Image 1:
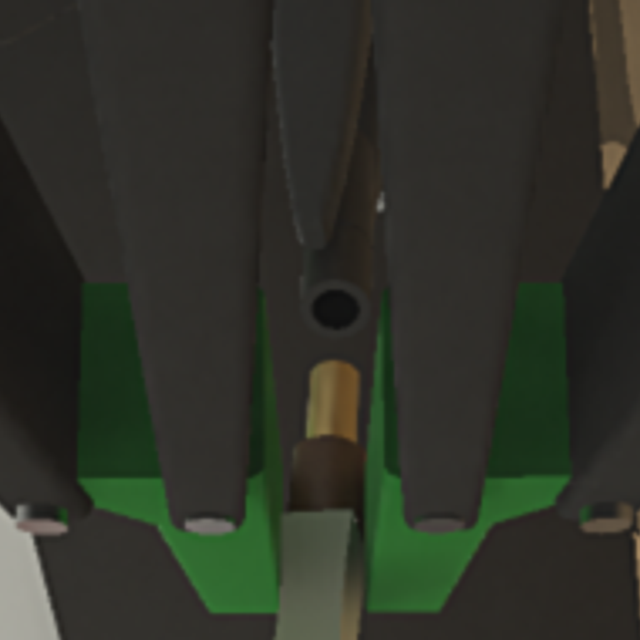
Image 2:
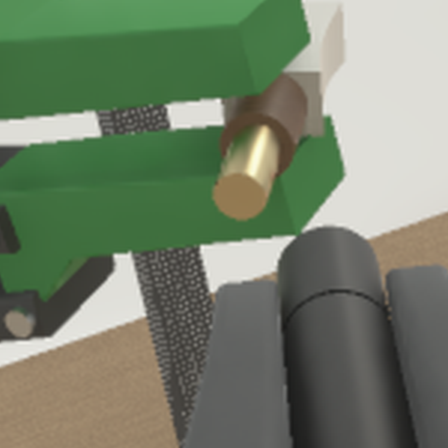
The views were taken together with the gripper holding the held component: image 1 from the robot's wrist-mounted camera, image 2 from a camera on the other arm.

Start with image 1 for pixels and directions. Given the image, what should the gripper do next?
Swing the held component's rear end 12° closer to the camera, pivoting on its leading end. Move the held component 9.2 mm farther from the camera. Then slide it straight in.
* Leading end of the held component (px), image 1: [335, 375]
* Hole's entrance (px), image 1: [335, 309]
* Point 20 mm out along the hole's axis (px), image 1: [332, 399]
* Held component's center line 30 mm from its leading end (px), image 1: [322, 573]
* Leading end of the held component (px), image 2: [239, 196]
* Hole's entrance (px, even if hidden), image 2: [327, 272]
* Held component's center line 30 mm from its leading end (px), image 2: [277, 90]
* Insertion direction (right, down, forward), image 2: [0.02, 0.51, -0.86]
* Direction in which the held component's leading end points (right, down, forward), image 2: [-0.17, 0.57, -0.80]
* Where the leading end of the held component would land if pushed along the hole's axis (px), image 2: [243, 297]
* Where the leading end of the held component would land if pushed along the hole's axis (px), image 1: [339, 257]
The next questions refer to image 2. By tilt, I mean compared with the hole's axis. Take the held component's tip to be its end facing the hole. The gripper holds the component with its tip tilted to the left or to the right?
The tip is tilted to the left.
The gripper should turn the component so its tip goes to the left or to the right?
So the tip goes to the right.
